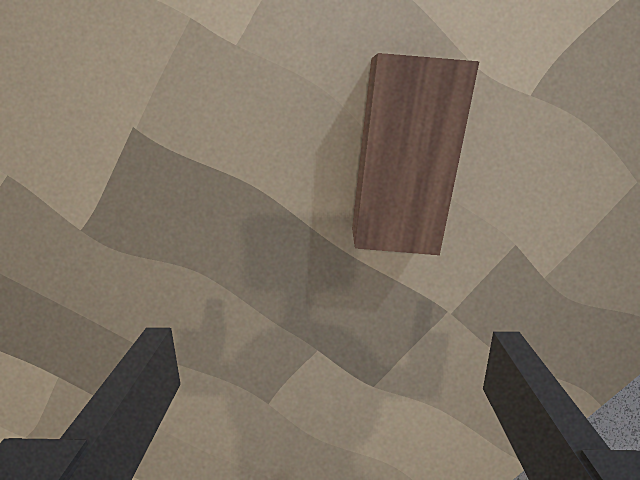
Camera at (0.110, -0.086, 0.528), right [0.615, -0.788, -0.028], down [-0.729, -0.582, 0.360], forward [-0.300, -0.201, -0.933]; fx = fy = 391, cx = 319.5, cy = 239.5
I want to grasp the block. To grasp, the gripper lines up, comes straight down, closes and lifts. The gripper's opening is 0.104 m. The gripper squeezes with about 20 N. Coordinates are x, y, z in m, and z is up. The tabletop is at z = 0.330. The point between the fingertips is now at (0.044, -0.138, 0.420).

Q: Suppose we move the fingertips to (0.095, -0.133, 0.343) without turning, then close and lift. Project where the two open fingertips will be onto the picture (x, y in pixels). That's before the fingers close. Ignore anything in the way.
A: (281, 179) and (500, 180)

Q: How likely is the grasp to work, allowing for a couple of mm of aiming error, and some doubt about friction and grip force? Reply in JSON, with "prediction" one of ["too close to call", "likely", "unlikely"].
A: {"prediction": "likely"}

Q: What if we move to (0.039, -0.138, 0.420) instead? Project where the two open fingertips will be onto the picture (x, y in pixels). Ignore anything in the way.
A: (169, 364) and (477, 368)

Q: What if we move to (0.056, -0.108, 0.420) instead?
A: (113, 281) and (447, 284)

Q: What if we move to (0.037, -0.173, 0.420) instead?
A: (249, 417) and (541, 423)

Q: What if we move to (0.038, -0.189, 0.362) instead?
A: (299, 343) and (506, 345)
